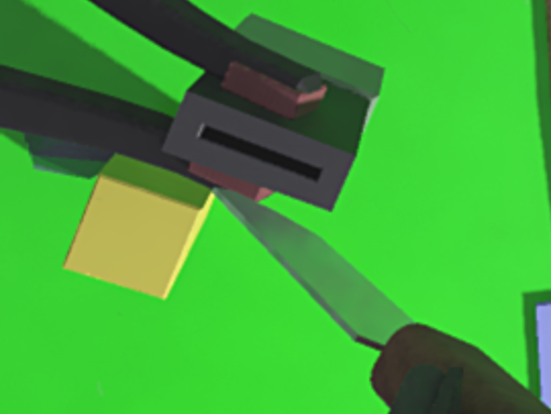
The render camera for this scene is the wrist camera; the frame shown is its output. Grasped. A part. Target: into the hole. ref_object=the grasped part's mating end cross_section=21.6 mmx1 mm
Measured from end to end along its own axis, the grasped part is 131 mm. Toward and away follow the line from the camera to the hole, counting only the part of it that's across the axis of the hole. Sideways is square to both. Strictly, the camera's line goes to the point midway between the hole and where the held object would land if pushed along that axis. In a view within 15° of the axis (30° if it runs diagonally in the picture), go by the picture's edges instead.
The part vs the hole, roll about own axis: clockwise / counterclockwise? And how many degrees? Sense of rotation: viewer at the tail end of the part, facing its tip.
Clockwise, 11 degrees
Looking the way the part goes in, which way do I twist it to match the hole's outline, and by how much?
Counterclockwise, 11°
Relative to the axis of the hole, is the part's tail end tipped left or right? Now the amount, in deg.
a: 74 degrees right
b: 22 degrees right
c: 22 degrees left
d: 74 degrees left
b
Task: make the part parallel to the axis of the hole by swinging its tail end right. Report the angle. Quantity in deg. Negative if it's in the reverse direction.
-22
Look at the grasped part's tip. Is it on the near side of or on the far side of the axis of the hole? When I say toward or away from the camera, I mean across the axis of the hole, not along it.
Far side
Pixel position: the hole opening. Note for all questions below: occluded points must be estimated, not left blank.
(261, 153)
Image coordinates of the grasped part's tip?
(254, 201)
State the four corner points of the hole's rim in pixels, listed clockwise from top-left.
(203, 124), (321, 169), (316, 181), (198, 137)
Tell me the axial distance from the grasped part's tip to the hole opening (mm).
12.0 mm
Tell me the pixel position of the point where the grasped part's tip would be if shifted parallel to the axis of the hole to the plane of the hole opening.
(264, 181)
